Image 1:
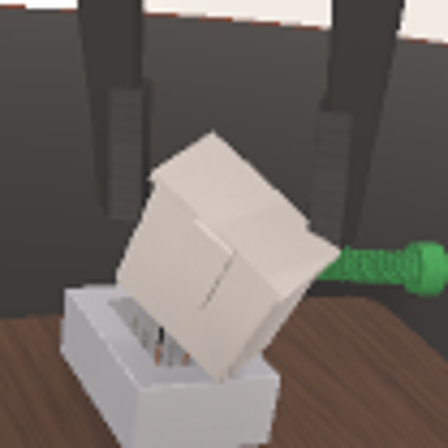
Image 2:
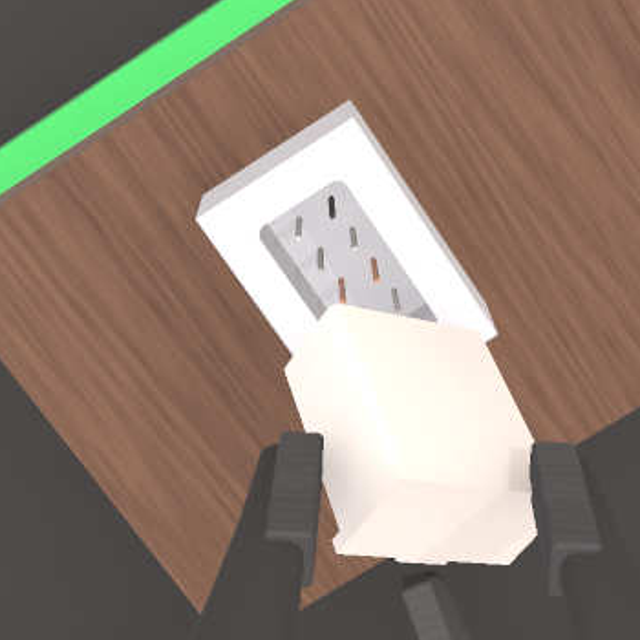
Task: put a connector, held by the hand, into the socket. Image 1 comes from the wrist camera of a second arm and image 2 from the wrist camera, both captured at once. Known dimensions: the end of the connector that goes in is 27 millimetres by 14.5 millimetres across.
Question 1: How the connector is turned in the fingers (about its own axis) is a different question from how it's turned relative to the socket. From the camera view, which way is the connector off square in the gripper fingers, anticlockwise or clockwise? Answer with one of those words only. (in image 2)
clockwise
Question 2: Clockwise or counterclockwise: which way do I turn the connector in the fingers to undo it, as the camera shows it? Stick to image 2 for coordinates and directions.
counterclockwise
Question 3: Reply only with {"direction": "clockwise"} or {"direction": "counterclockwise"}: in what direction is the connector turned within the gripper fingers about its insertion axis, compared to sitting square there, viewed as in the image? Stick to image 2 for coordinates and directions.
{"direction": "clockwise"}
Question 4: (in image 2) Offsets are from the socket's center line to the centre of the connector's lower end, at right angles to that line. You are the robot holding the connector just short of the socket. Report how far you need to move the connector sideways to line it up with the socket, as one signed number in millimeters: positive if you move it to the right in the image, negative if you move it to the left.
-3.7 mm
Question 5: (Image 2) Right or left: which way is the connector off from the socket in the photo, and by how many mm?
Right, 3.7 mm
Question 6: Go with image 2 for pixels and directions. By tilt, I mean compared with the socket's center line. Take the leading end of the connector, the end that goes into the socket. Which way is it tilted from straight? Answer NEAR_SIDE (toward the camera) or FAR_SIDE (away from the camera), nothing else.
NEAR_SIDE
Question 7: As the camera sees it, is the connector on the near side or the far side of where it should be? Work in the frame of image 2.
the far side
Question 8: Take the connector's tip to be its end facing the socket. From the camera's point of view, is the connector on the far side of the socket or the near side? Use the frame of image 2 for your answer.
The far side
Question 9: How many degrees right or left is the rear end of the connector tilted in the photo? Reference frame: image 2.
12° right.
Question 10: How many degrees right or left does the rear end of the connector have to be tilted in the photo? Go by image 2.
12° left.
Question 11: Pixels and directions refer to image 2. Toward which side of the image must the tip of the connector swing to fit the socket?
Right
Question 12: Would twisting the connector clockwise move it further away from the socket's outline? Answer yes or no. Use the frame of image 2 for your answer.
No
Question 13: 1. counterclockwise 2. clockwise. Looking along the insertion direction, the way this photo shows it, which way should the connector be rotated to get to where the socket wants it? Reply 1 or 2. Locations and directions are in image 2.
2
